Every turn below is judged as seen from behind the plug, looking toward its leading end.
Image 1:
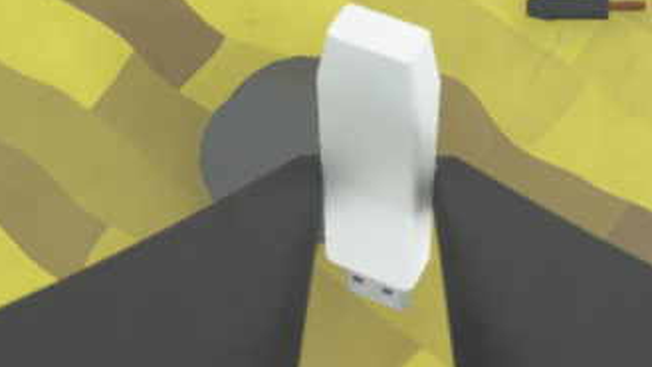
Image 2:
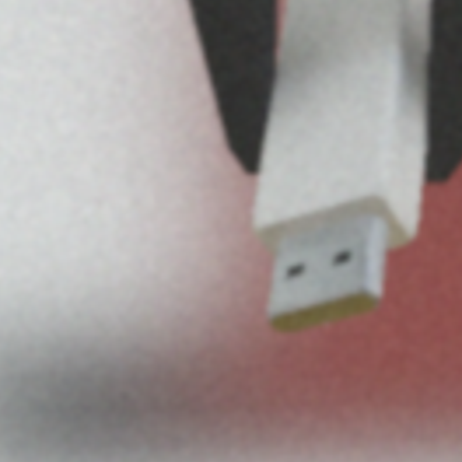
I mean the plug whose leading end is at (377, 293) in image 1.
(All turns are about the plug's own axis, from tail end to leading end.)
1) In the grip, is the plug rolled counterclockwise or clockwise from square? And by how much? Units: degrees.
25 degrees clockwise
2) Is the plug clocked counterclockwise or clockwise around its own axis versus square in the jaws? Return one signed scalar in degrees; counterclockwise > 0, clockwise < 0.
-25
